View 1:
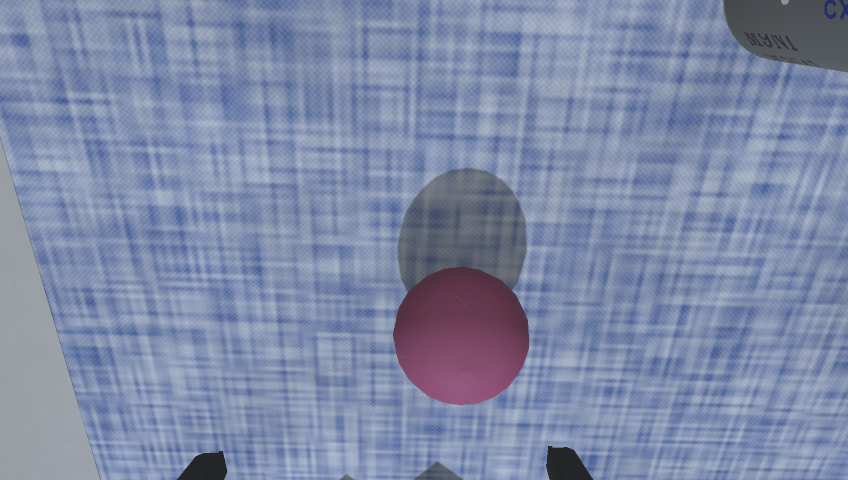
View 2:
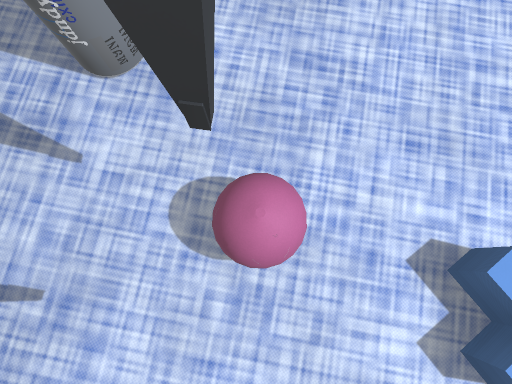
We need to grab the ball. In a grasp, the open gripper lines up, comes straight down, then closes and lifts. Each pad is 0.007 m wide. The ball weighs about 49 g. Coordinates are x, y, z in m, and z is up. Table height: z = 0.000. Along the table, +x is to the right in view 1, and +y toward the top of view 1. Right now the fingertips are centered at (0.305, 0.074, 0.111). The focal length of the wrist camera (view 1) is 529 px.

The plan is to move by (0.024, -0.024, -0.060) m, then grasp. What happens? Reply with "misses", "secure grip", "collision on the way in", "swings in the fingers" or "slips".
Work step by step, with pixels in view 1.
Open fingertips: (357, 379) and (569, 375)
Their height above the table: 0.050 m
Way in: clear.
The fingers overlap it by 0.003 m from their tips.
They meet a corner or a slope.
That's too steep for friction to hold.
Answer: slips

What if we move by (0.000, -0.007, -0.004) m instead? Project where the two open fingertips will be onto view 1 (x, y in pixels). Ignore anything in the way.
(235, 470) and (540, 465)

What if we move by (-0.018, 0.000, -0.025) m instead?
(190, 392) and (463, 387)
